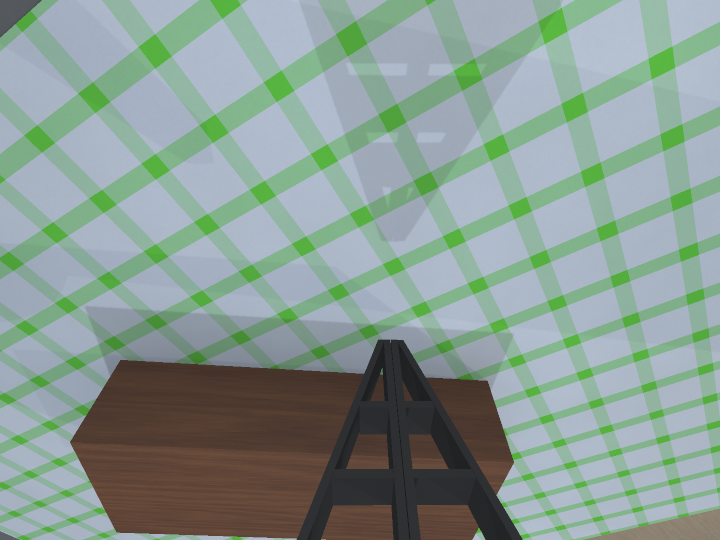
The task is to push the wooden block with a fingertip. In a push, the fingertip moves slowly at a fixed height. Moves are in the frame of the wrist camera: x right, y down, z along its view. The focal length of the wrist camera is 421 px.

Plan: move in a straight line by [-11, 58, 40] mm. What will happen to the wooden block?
It slides, and turns clockwise by about 15° (seen from above).

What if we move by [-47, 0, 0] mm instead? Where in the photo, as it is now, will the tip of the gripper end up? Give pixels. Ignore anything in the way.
[230, 352]

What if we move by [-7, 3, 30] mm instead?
[366, 343]

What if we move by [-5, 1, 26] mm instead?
[370, 339]

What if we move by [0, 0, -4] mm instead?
[390, 355]
